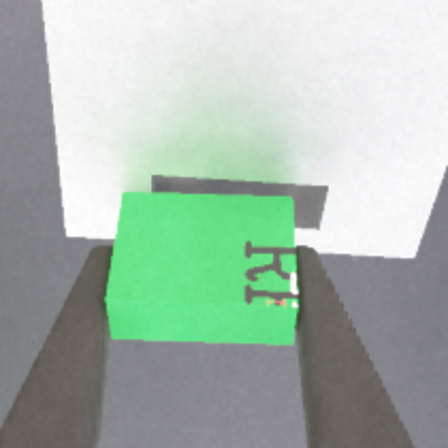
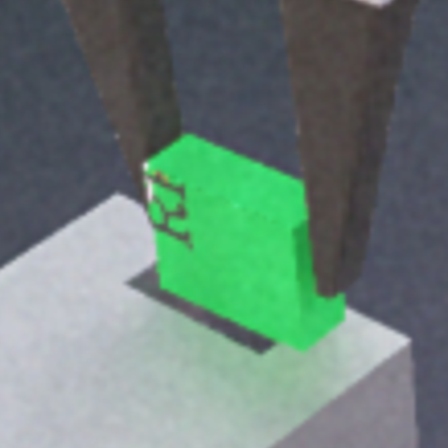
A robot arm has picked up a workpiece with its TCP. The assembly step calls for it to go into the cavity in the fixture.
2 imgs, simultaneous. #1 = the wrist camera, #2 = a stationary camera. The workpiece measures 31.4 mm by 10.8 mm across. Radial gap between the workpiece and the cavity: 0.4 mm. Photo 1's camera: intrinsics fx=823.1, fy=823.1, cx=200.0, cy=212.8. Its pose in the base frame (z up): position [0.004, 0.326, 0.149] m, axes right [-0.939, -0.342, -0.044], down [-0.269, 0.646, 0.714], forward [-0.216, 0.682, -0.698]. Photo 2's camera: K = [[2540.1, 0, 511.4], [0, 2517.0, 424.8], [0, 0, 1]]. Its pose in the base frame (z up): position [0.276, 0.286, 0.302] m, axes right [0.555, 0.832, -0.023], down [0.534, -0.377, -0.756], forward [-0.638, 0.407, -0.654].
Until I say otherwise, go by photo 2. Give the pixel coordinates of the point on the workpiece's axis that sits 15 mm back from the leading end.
(244,231)
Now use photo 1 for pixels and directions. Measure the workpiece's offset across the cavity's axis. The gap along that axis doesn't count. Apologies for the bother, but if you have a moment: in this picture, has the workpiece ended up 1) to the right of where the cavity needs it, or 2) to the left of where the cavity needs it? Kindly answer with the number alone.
2
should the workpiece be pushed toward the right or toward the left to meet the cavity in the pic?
toward the right
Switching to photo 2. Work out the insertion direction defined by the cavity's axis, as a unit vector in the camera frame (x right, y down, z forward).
[0.02, 0.76, 0.65]
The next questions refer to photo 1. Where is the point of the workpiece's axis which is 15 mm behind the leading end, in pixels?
(203,275)
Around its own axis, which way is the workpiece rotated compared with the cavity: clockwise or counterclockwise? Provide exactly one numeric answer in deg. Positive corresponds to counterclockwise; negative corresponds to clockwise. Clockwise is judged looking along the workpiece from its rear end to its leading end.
2.7
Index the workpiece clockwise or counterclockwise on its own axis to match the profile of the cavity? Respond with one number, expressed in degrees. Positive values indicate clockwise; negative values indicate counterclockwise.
2.7
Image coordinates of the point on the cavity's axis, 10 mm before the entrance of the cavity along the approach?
(237,242)
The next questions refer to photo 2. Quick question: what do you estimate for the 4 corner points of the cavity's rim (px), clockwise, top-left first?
(122,283), (170,250), (309,320), (261,355)
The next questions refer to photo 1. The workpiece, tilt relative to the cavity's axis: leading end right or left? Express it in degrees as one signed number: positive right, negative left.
-0.1
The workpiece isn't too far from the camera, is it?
Yes, it is.
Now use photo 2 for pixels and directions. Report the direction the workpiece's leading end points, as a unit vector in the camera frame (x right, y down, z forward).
[0.02, 0.76, 0.65]
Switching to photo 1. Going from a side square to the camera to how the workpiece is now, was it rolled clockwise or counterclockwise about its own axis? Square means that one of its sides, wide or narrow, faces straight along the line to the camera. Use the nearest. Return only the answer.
Counterclockwise
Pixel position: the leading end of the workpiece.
(207,214)
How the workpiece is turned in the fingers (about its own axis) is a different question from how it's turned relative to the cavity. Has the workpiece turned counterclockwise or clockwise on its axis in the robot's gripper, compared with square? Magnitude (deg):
0.0 degrees
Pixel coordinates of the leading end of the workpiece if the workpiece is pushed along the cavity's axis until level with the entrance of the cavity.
(207,213)
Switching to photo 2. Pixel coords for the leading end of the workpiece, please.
(252,303)
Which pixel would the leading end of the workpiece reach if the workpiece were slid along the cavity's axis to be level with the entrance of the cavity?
(252,304)
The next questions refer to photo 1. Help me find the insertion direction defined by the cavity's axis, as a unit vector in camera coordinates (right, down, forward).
[0.04, -0.71, 0.70]
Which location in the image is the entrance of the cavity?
(237,203)
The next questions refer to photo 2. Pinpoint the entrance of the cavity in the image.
(214,302)
